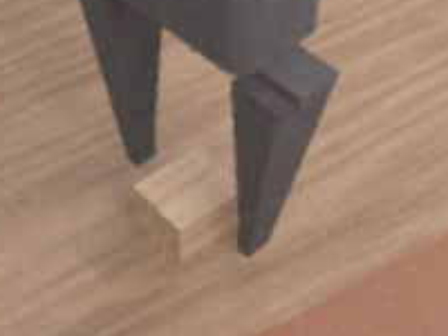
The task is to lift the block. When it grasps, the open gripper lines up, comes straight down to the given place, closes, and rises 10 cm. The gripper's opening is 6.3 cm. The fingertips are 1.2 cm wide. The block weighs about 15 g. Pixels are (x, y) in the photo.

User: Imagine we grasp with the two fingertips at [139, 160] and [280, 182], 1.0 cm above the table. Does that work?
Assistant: No
